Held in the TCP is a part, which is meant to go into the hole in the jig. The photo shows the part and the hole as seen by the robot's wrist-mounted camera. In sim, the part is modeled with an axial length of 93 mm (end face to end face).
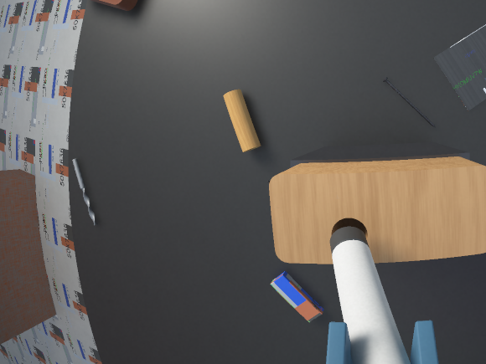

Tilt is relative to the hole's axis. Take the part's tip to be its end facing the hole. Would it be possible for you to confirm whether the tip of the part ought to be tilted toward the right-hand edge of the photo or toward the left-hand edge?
It ought to be tilted toward the right-hand edge.
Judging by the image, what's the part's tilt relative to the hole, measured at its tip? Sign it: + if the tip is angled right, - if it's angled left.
-16°
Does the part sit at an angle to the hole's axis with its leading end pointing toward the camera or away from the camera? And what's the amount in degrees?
14 degrees toward
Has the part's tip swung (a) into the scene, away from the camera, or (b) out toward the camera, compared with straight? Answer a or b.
b
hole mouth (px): (349, 234)
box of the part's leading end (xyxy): [332, 227, 362, 251]
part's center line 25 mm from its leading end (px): (359, 285)
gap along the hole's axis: 6.1 mm
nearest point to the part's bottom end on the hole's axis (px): (348, 240)
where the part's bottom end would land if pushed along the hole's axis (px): (349, 234)
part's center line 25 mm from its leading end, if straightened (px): (340, 266)
